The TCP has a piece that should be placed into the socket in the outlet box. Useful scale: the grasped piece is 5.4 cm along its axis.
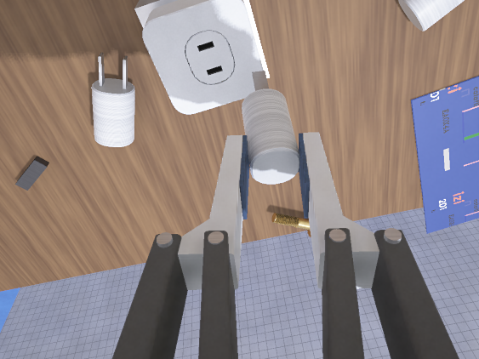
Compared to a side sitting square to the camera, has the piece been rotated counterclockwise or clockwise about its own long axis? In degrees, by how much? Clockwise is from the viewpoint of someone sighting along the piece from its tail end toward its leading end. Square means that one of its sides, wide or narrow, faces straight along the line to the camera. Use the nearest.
clockwise, 7 degrees
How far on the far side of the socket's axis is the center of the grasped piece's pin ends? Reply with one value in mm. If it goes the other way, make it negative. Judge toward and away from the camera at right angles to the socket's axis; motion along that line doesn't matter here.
13.9
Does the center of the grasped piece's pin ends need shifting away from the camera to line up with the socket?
no
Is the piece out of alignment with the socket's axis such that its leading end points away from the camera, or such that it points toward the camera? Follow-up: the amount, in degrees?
toward, 15 degrees
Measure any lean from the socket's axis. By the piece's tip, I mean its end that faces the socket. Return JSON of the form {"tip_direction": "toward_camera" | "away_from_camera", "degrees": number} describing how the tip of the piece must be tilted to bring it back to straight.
{"tip_direction": "away_from_camera", "degrees": 15}
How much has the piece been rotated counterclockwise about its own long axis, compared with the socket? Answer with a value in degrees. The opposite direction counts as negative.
-11
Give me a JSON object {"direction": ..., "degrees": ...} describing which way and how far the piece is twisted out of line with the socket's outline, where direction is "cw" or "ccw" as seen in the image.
{"direction": "cw", "degrees": 11}
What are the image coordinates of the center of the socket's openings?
(210, 58)
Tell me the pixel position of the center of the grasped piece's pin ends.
(258, 82)
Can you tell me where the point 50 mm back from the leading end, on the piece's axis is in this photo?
(274, 161)
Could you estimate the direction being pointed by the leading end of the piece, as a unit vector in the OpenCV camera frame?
[-0.10, -0.77, 0.63]
